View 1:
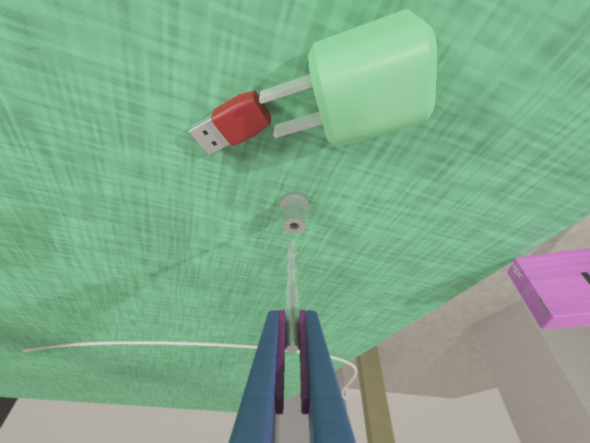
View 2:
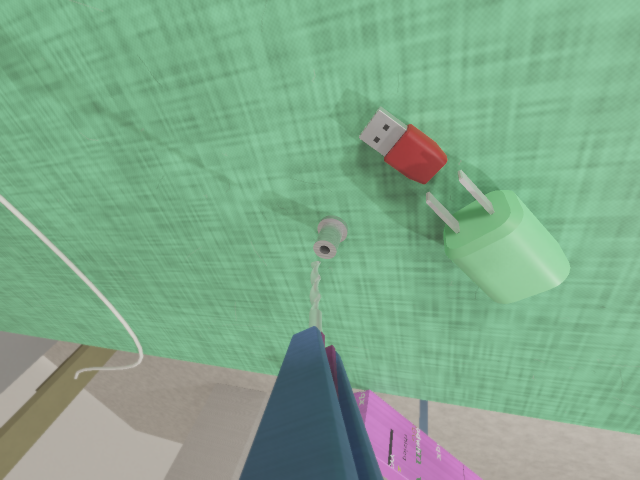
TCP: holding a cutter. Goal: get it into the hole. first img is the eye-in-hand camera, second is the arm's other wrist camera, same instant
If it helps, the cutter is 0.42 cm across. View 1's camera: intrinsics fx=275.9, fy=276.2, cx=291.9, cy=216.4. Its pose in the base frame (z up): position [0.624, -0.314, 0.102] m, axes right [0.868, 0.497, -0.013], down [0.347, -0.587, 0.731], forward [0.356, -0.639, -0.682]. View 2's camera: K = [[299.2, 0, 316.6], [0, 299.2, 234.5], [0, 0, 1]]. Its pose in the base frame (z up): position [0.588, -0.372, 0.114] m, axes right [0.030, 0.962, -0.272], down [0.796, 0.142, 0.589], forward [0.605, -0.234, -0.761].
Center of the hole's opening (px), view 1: [294, 226]
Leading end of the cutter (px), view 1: [292, 243]
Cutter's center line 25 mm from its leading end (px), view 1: [292, 281]
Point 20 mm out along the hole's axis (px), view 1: [293, 262]
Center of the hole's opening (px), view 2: [324, 249]
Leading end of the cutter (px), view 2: [315, 263]
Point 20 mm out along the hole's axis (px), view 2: [311, 282]
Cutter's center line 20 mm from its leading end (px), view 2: [315, 295]
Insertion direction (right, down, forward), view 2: [0.27, -0.59, 0.76]
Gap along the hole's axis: 9 mm
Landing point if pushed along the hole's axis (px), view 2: [321, 249]
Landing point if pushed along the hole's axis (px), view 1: [292, 227]

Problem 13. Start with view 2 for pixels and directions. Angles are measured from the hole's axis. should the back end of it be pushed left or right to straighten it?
left

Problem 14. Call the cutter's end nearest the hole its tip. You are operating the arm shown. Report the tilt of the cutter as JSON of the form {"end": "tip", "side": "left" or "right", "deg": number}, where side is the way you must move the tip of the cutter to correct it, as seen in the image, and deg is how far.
{"end": "tip", "side": "right", "deg": 13}

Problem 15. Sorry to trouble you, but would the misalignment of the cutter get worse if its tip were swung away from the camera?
Yes

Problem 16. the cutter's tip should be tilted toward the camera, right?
yes

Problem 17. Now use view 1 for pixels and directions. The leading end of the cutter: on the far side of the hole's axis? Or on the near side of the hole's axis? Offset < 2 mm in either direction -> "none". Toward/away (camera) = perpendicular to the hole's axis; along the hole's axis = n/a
none

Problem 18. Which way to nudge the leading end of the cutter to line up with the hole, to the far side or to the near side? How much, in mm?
1 mm to the near side
